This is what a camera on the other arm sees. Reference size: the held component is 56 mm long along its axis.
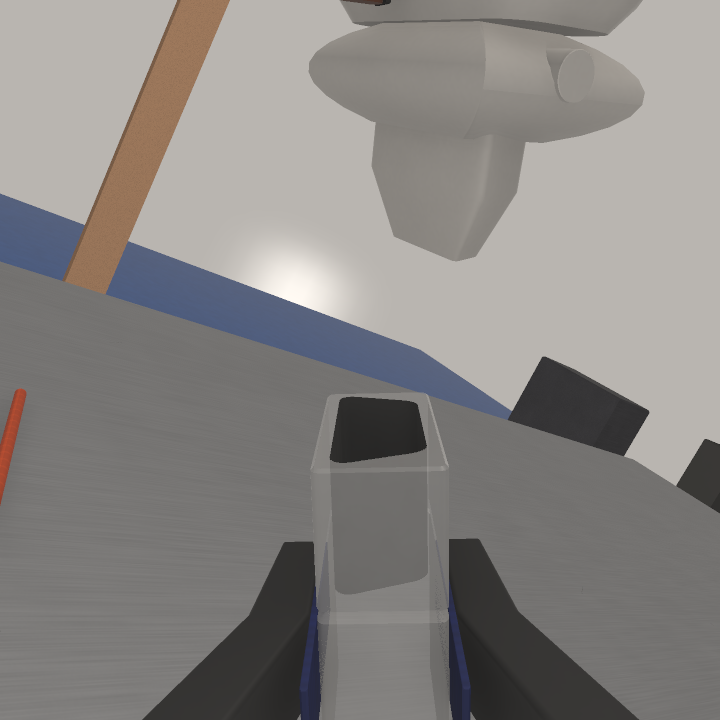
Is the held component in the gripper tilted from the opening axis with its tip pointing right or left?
left
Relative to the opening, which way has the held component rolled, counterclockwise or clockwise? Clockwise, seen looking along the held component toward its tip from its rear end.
counterclockwise
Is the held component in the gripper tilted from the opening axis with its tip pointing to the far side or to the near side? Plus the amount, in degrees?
9° to the far side
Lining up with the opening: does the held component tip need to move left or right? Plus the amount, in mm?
8.7 mm left
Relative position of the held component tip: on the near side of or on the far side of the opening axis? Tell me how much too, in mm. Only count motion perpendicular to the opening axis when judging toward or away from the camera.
17.7 mm to the far side
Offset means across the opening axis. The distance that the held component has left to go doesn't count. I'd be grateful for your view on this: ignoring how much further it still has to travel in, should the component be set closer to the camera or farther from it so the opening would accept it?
closer
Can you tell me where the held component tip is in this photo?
[437, 247]
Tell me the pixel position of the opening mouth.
[378, 424]
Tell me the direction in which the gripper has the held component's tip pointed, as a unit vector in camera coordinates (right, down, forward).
[-0.09, 0.92, 0.37]
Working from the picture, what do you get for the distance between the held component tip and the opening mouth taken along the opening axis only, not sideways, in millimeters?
22.3
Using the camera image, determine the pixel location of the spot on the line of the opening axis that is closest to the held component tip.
[374, 257]
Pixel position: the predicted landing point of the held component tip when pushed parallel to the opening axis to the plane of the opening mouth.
[437, 389]
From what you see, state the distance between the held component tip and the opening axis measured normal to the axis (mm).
19.7
